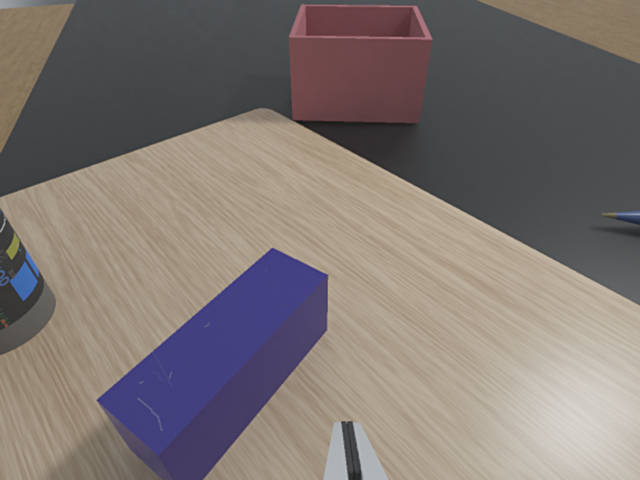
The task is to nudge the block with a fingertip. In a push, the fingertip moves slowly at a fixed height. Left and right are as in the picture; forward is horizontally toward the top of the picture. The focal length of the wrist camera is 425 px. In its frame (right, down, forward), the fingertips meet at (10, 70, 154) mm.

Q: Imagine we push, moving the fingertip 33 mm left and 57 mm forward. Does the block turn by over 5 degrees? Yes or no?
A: Yes

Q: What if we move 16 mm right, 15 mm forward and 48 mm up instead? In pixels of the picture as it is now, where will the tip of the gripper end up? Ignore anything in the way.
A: (401, 317)

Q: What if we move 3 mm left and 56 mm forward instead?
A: (334, 313)
